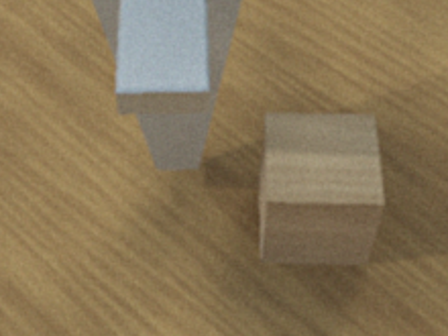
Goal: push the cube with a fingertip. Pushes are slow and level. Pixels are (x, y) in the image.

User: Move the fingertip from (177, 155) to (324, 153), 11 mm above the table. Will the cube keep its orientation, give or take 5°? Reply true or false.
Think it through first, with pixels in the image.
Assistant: In the image, it goes mostly right.
The center of mass is at (316, 189). Projected to the push's height, it's at (315, 197).
The push's line passes above the center of mass.
Pushing right, above the center of mass, turns it clockwise.
Answer: false
